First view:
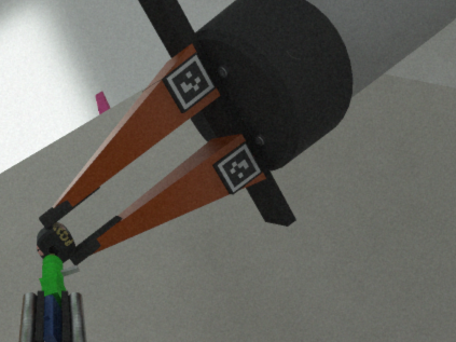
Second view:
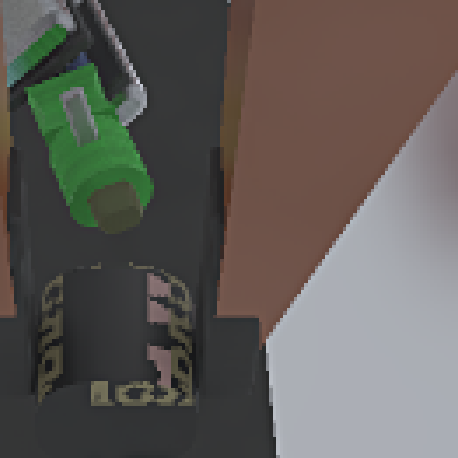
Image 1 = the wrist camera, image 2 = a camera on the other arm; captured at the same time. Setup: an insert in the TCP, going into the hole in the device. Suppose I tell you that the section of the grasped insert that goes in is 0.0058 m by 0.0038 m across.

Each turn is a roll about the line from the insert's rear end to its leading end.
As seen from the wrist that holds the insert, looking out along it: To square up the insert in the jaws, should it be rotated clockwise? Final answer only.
yes

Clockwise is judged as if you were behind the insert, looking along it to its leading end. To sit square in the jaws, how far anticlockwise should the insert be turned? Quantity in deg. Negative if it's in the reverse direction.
-22.8

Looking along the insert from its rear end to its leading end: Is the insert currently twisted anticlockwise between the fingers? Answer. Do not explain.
yes

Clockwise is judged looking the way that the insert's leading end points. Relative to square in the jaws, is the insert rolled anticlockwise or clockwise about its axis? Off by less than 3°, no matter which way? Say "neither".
anticlockwise
